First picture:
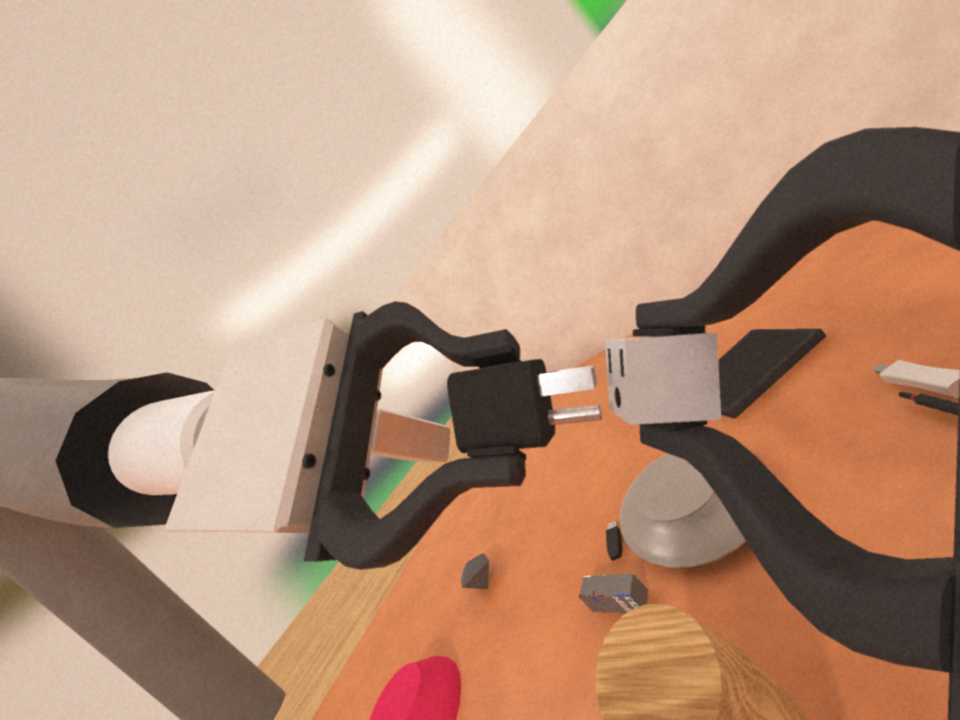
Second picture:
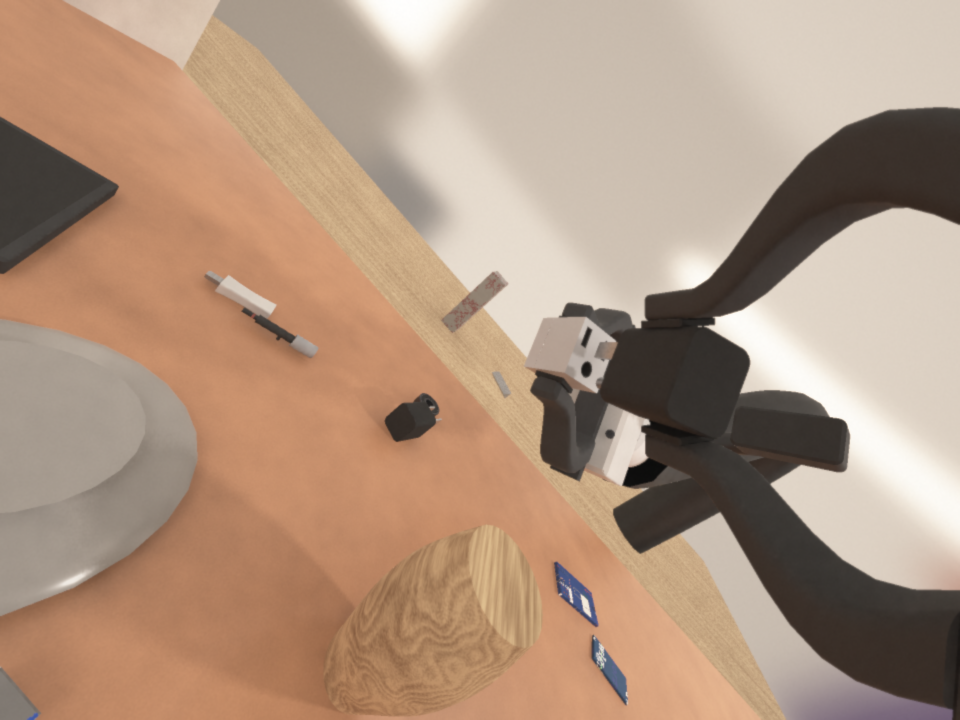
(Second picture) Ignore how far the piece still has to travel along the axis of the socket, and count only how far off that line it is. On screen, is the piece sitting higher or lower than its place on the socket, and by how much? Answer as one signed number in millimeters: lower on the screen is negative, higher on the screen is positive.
-4.4 mm
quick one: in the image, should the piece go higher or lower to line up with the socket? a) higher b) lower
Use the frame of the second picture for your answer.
a
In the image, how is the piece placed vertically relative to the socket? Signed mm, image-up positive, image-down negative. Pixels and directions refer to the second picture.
-4.4 mm
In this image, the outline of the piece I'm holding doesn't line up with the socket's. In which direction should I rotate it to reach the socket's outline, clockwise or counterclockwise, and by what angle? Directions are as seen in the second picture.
Clockwise, 3°.
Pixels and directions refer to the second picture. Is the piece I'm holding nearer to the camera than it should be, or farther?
It's farther than it should be.
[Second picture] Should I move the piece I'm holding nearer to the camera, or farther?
I should move it nearer.
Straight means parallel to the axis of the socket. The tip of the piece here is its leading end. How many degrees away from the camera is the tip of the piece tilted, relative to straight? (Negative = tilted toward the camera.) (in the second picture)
16°
